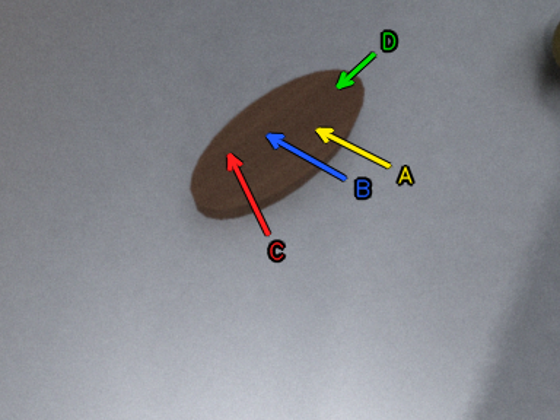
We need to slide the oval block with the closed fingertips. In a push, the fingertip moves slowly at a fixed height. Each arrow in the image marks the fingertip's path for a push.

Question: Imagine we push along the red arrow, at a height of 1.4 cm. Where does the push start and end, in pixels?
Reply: From (267, 233) to (230, 156)

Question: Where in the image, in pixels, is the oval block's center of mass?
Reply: (276, 146)

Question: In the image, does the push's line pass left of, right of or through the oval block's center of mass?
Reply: Left of it

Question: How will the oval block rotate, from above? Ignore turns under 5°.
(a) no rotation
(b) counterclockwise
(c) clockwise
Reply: c
